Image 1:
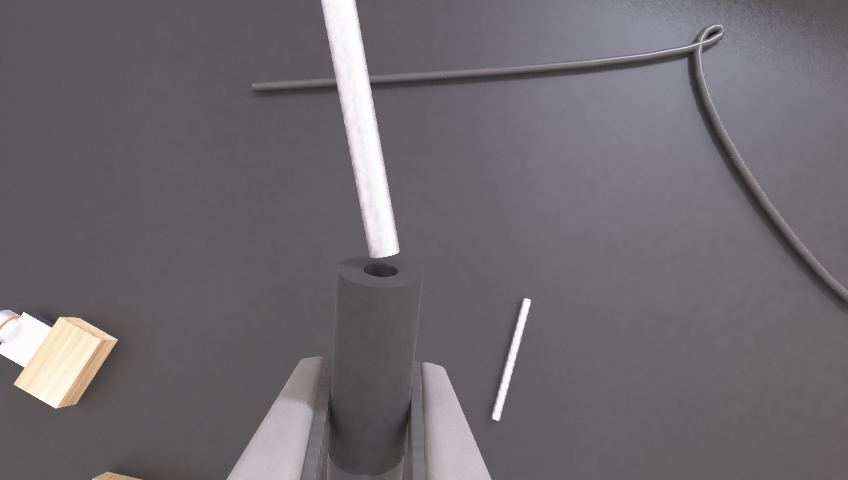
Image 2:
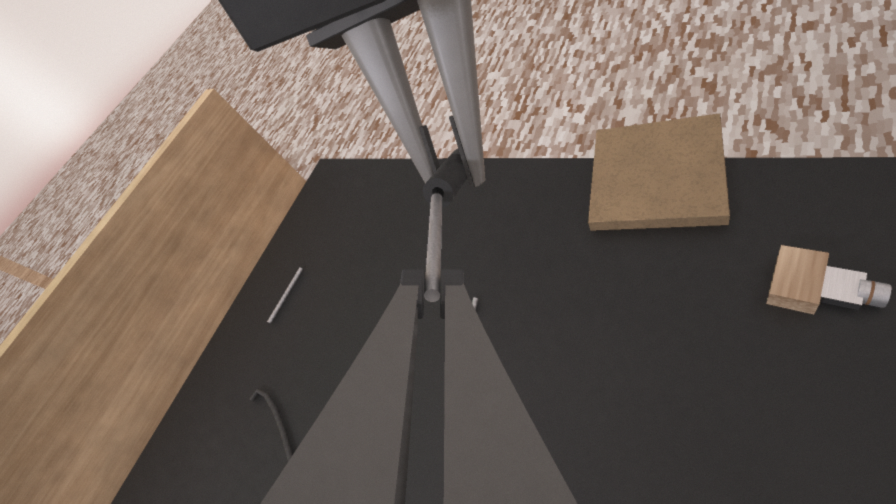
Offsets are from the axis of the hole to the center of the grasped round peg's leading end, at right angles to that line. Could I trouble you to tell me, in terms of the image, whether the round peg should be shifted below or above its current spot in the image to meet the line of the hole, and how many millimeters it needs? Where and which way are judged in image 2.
Above, 1.6 mm
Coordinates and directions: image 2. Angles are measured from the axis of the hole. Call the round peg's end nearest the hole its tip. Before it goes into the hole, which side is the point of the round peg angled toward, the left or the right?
It's angled toward the left.
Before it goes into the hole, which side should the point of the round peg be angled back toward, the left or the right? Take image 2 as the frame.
It should be angled back toward the right.
